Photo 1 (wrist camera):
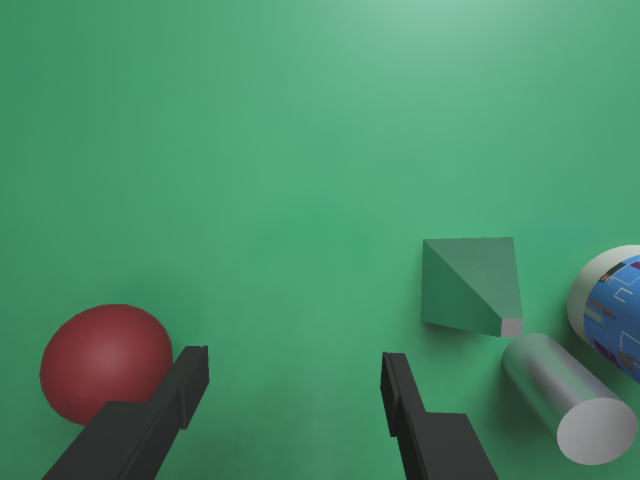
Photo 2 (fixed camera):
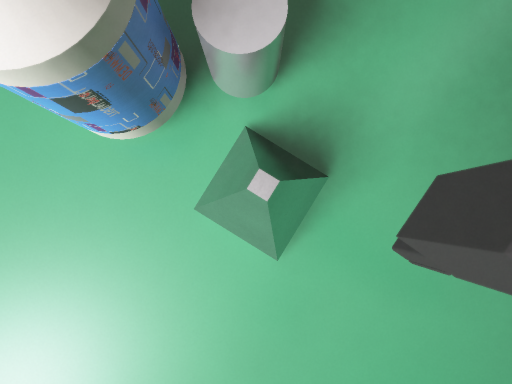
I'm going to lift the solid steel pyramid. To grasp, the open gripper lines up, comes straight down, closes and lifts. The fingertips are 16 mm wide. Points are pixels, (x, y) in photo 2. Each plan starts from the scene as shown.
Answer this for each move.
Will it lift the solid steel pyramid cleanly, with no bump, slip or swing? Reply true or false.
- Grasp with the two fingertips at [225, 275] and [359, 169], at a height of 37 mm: false
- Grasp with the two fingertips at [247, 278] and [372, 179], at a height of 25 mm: false
